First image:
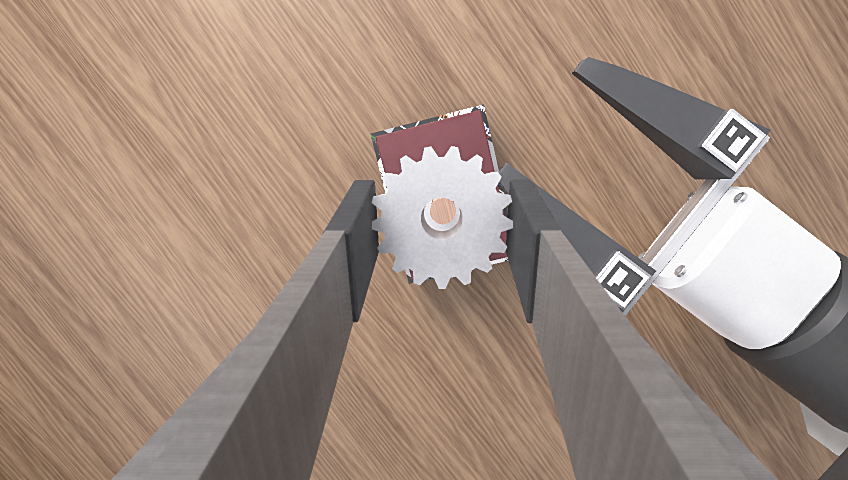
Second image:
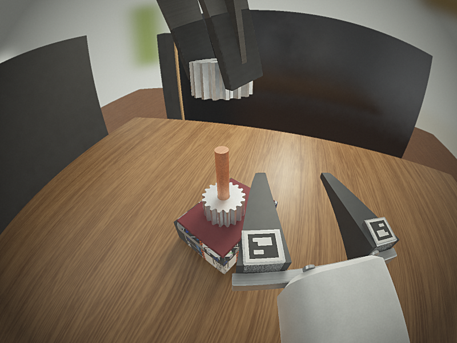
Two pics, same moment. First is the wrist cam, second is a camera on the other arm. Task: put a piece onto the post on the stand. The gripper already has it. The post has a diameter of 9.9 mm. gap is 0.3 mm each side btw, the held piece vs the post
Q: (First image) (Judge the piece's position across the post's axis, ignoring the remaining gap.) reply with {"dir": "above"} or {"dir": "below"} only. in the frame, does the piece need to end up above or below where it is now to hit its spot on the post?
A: {"dir": "below"}
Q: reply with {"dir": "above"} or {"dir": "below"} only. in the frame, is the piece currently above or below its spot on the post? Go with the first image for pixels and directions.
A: {"dir": "above"}
